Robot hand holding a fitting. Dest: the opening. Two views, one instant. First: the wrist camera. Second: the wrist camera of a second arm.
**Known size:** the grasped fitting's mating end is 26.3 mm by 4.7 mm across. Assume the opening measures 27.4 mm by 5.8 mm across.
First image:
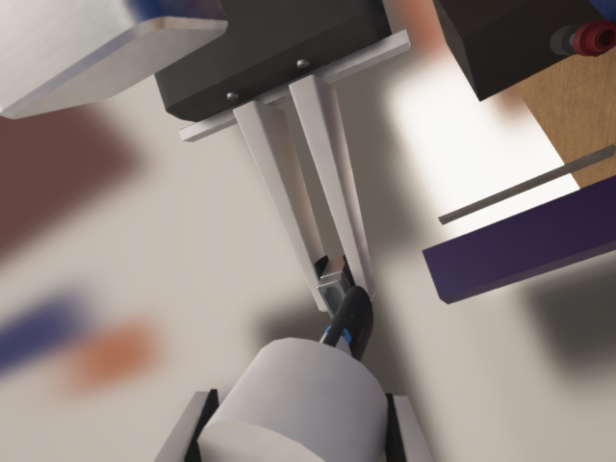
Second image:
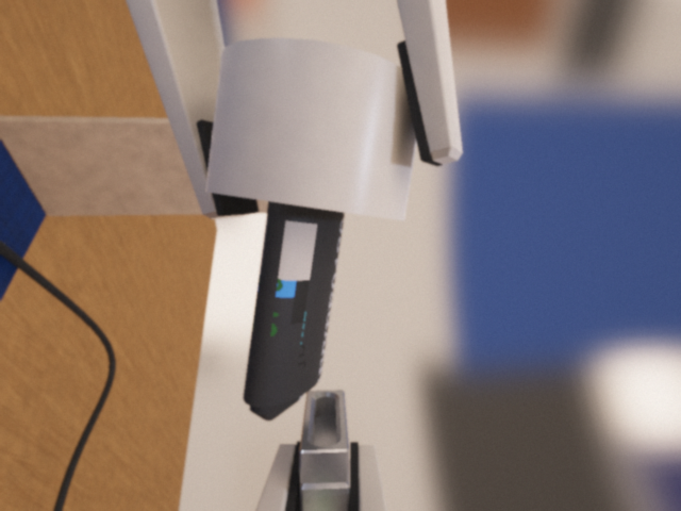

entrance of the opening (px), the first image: (342, 315)
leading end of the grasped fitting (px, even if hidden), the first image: (361, 308)
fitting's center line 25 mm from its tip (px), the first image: (343, 348)
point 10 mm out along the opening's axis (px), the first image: (338, 329)
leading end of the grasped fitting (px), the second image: (282, 407)
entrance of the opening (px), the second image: (324, 415)
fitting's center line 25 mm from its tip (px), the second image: (295, 310)
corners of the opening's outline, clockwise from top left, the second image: (315, 393), (335, 393), (337, 443), (311, 444)
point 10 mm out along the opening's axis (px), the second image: (324, 377)
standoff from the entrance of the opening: 3.7 mm
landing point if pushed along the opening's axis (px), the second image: (282, 422)
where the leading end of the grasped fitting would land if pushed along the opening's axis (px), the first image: (362, 303)
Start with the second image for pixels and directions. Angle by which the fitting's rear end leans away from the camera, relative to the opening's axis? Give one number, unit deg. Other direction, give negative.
-1
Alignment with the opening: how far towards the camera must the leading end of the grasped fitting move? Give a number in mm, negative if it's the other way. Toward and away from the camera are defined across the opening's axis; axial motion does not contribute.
-2.1
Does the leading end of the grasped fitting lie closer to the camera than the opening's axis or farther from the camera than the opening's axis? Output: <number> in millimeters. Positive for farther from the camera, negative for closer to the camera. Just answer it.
-2.1
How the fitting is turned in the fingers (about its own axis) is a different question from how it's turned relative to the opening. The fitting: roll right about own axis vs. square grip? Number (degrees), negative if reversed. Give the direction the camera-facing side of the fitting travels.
1
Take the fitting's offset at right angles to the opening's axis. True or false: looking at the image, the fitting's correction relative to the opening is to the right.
True
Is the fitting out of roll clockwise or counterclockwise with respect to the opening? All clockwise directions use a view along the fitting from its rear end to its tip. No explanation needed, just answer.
clockwise
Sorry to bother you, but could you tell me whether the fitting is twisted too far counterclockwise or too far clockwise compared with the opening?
Clockwise
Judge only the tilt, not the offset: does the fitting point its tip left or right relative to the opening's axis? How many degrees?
9° left
